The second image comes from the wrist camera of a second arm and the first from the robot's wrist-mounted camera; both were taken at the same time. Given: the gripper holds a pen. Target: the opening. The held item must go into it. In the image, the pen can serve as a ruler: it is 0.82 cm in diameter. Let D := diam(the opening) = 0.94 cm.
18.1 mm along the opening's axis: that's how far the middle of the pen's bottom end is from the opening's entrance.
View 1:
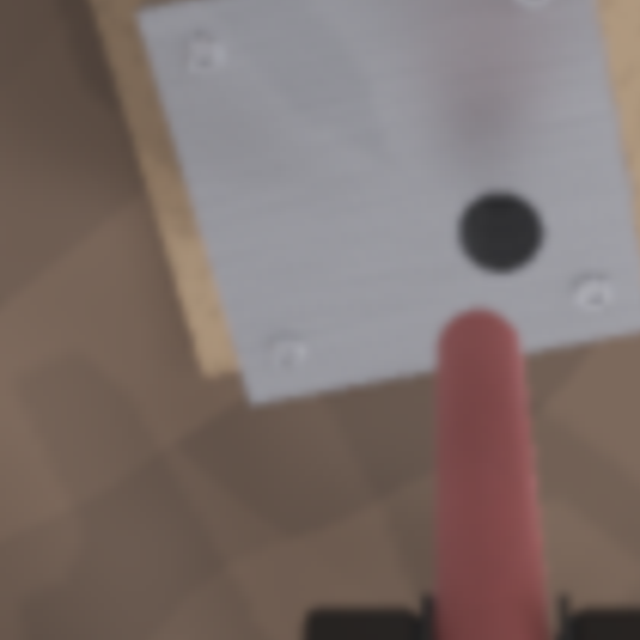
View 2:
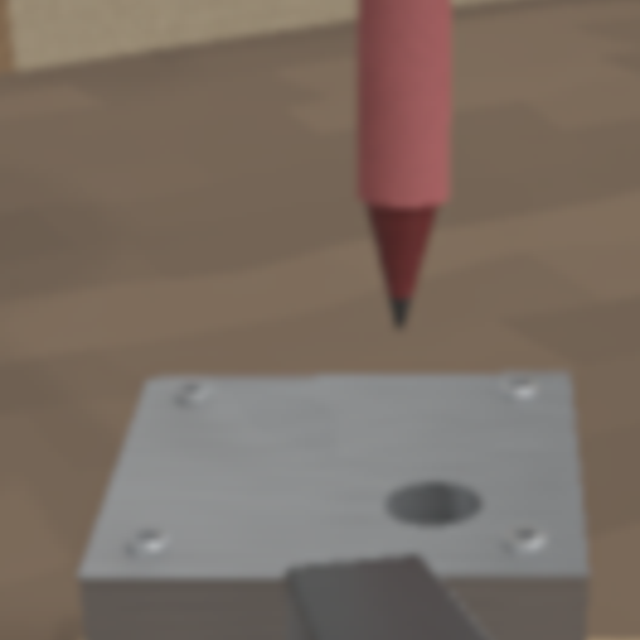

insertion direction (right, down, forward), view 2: [0.08, 0.90, 0.43]
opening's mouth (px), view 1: (500, 233)

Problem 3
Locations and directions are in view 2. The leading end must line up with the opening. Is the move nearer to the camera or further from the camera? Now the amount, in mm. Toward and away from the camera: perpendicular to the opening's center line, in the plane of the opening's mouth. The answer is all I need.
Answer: 0.5 mm further
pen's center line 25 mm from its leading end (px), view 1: (480, 393)
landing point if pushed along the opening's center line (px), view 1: (478, 242)
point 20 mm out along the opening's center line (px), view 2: (427, 305)
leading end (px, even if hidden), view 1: (477, 312)
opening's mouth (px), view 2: (432, 503)
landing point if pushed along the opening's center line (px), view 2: (405, 506)
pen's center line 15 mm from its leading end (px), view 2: (402, 165)

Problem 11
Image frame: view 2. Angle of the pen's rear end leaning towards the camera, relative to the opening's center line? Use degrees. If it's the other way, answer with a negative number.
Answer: -7

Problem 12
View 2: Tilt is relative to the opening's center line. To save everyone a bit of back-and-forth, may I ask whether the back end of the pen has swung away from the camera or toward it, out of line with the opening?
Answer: Away
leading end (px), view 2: (399, 328)
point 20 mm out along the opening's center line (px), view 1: (500, 310)
